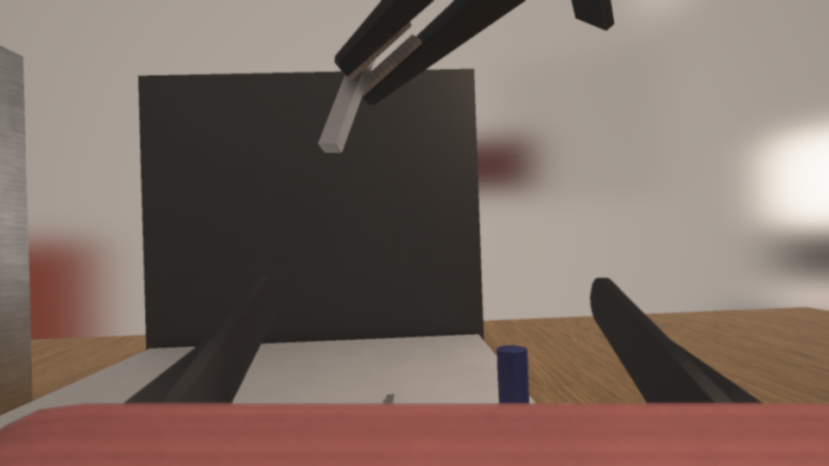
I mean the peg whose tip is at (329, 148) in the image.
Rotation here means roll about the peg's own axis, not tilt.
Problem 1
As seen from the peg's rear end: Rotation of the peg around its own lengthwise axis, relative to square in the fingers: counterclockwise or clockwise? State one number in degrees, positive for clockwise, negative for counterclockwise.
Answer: -10
